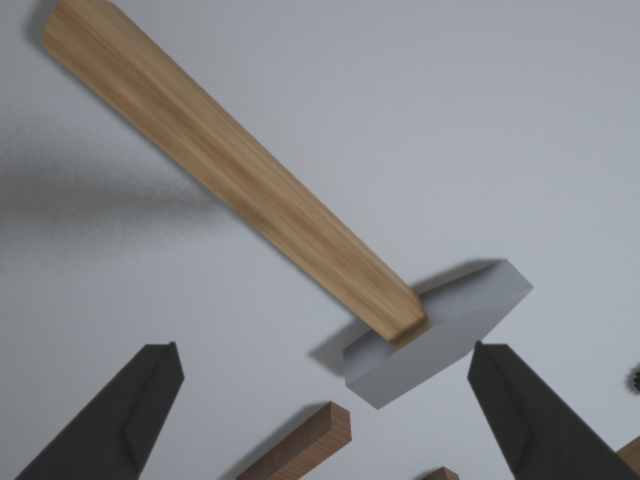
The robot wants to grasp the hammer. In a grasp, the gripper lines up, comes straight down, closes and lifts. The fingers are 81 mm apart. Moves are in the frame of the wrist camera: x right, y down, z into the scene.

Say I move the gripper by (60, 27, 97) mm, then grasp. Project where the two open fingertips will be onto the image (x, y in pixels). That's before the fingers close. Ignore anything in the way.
(357, 347) and (501, 347)

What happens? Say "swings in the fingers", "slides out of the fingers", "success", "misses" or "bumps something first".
misses

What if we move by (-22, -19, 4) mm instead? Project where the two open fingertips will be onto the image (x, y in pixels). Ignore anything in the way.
(111, 290) and (387, 289)

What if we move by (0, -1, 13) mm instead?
(197, 340) and (452, 340)

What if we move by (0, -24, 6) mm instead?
(188, 272) and (461, 271)

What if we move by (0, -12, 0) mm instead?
(180, 316) and (470, 315)
